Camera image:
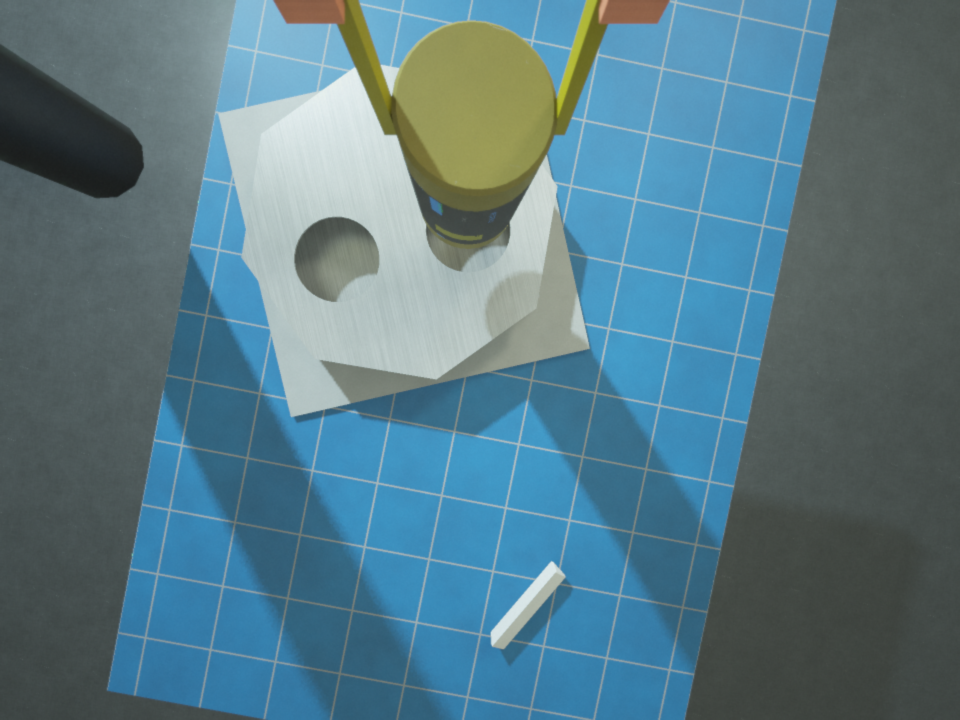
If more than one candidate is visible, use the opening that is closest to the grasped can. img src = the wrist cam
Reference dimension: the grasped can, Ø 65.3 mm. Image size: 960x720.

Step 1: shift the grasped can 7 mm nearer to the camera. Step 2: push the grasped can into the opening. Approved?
No. Swing the grasped can's upper end 3° to the left and 4° further from the camera, pivoting on its bottom. Then make that move, and push it straight in.
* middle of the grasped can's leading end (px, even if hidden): [467, 200]
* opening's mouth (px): [468, 229]
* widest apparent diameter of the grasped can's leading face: 92 px
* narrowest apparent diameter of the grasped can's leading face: 88 px
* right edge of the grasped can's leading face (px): [511, 199]
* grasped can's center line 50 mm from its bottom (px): [469, 172]
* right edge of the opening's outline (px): [510, 227]
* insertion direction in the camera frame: [-0.01, -0.02, 1.00]
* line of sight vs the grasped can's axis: 17°
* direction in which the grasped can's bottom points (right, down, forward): [-0.06, -0.09, 0.99]
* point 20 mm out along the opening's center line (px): [467, 221]

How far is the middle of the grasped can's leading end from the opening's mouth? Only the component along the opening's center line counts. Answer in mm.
Unclear from this far: probably 18 to 50 mm. A closer look would settle it.
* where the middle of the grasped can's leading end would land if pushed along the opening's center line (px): [468, 220]
